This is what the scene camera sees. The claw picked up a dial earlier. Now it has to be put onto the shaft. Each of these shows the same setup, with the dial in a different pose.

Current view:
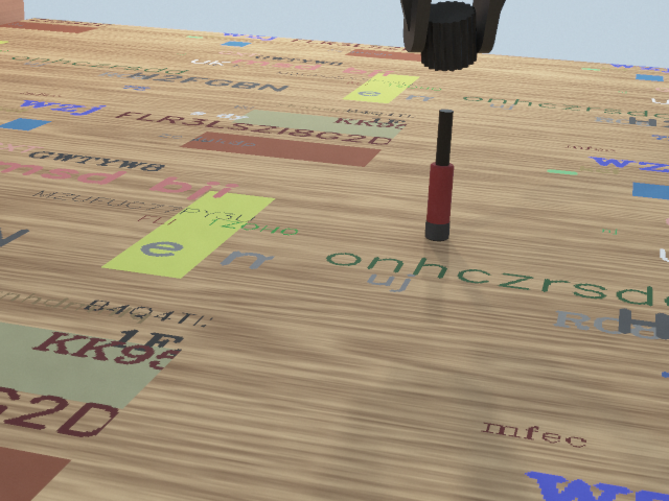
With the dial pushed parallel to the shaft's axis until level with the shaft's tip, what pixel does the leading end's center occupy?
(445, 112)
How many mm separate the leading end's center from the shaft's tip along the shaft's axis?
21.2 mm

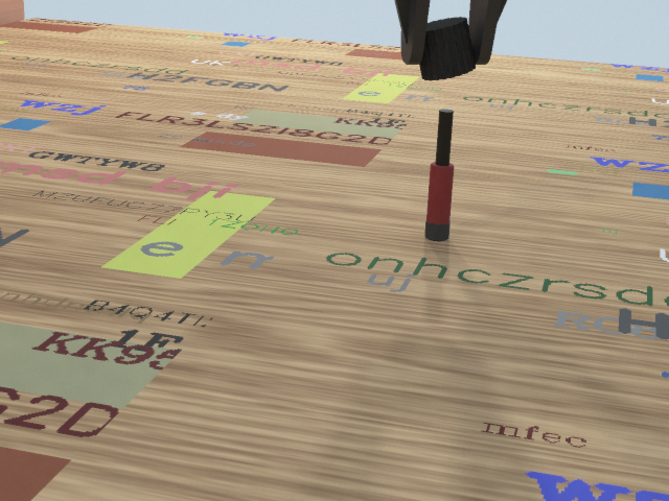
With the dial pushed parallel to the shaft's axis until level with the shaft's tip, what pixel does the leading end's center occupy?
(446, 108)
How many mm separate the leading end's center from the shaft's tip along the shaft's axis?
14.7 mm

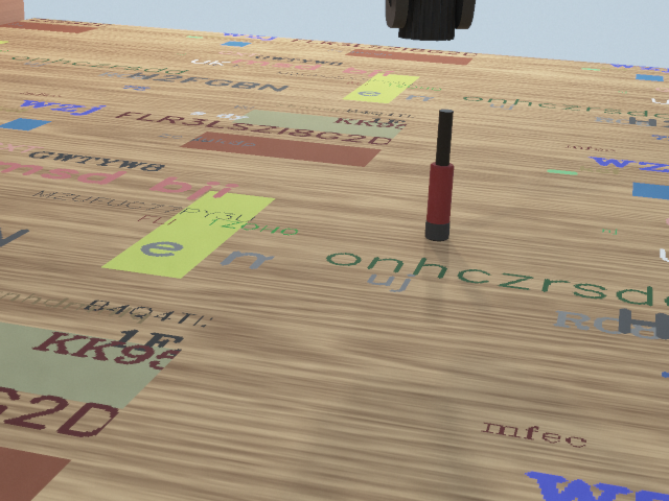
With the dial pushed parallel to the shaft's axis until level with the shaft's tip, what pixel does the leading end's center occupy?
(421, 110)
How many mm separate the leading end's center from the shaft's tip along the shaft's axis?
28.9 mm

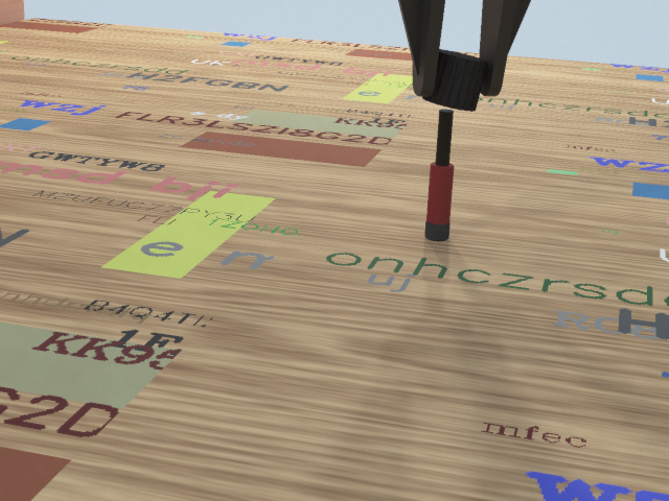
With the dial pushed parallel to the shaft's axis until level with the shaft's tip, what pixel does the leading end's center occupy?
(448, 111)
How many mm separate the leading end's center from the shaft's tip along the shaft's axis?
3.1 mm

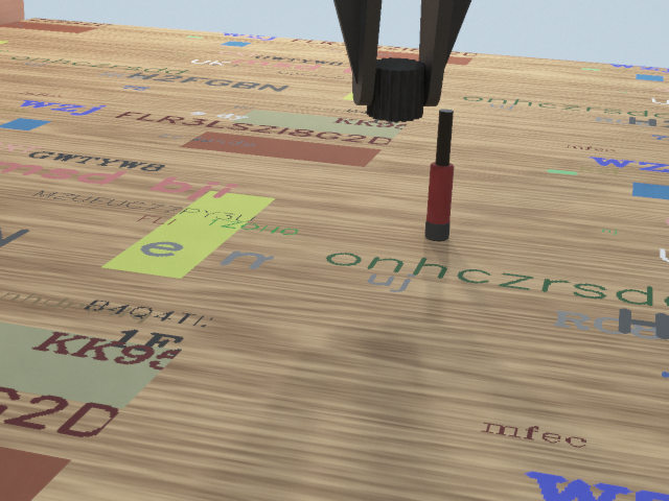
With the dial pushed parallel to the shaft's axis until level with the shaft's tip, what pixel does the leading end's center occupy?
(394, 116)
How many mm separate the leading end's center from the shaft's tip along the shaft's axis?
0.9 mm

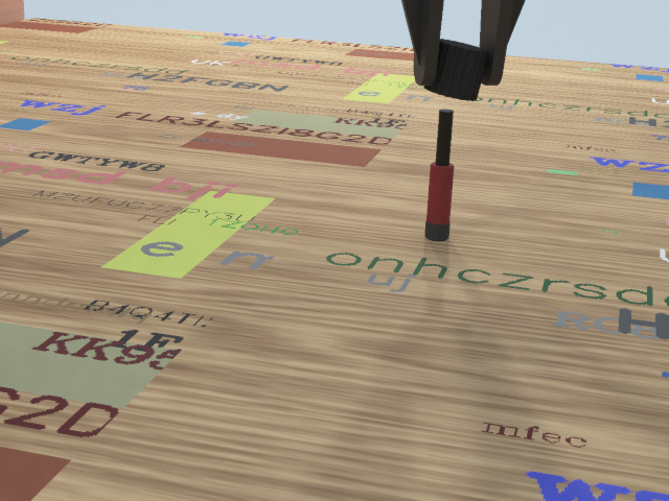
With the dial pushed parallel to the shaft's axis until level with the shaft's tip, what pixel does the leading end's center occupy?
(448, 109)
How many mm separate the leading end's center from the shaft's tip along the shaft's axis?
6.5 mm
